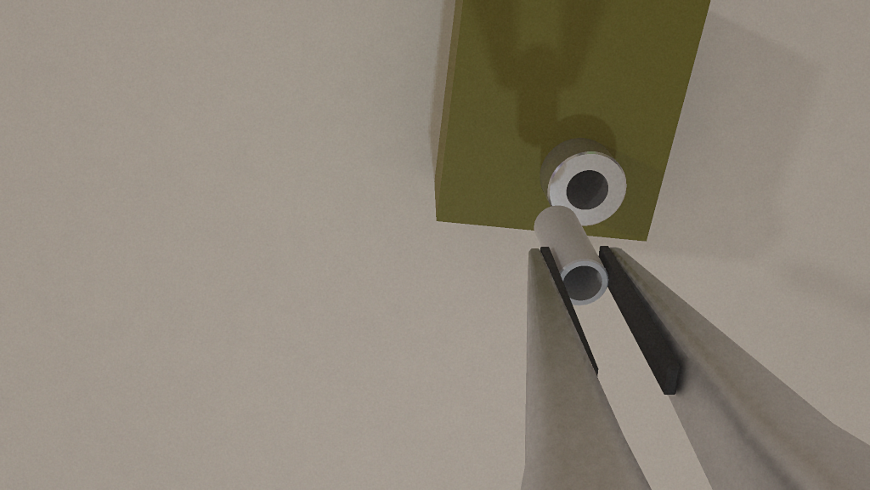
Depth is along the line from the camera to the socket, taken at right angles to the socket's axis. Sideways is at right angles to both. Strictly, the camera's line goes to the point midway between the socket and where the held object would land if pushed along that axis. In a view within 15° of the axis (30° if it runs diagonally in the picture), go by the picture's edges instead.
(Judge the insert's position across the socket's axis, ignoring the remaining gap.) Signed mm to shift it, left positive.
-9 mm

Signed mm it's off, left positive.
9 mm

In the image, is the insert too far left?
Yes
